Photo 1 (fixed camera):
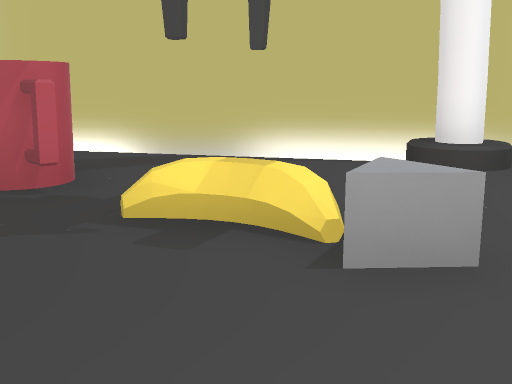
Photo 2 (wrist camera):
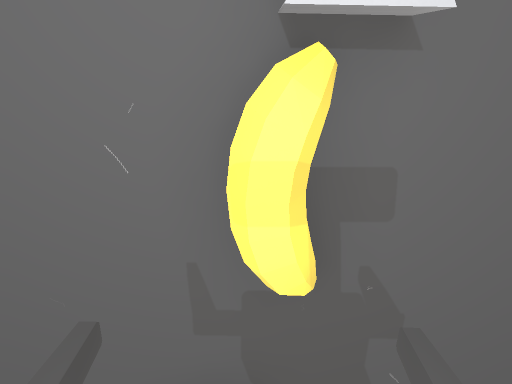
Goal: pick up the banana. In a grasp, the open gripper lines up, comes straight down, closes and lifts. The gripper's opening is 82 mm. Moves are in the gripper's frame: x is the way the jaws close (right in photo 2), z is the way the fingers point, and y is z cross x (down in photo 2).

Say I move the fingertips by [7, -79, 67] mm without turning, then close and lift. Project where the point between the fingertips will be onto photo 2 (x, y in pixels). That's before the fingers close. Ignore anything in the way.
[276, 30]

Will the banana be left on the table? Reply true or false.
true
